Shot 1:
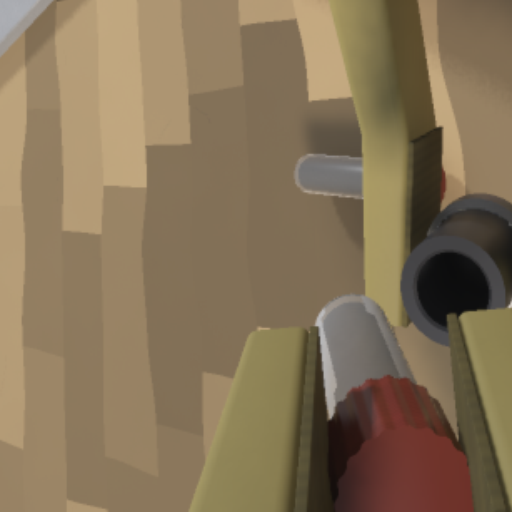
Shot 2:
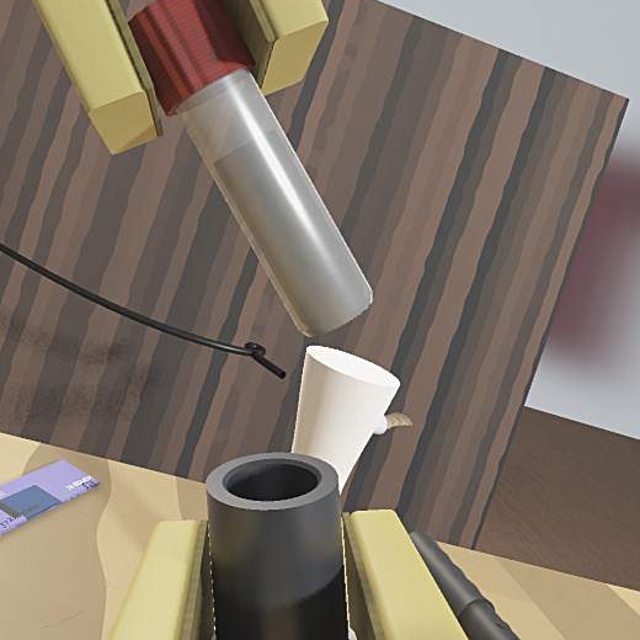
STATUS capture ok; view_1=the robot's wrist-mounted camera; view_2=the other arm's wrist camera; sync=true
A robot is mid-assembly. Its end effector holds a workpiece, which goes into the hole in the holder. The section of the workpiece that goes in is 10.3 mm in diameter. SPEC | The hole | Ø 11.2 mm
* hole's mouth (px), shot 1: (451, 291)
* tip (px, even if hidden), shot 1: (351, 331)
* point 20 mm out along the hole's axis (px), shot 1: (418, 335)
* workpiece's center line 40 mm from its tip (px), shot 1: (401, 484)
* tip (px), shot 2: (338, 316)
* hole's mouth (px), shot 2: (271, 478)
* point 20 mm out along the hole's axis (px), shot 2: (260, 314)
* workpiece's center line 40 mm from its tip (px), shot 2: (180, 33)
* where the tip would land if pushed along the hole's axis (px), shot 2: (348, 469)
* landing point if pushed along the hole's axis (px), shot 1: (390, 291)

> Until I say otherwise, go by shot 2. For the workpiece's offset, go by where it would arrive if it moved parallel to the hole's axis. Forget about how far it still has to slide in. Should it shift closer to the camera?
Yes

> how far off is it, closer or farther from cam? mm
farther, 2.0 mm

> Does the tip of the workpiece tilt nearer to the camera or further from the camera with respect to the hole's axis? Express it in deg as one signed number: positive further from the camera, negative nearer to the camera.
+2

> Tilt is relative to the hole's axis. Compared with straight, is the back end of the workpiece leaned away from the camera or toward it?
Toward the camera

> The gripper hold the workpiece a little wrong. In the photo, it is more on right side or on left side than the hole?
Right side

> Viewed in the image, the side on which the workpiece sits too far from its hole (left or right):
Right

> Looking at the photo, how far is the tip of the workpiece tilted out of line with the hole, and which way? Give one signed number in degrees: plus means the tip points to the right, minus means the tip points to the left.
25°

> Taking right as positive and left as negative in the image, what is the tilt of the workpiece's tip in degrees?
25°

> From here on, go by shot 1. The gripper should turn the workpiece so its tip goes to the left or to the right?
So the tip goes to the right.

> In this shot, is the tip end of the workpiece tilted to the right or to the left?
It's tilted to the left.

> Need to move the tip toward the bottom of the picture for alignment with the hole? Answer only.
no

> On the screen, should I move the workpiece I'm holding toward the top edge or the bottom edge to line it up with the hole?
top
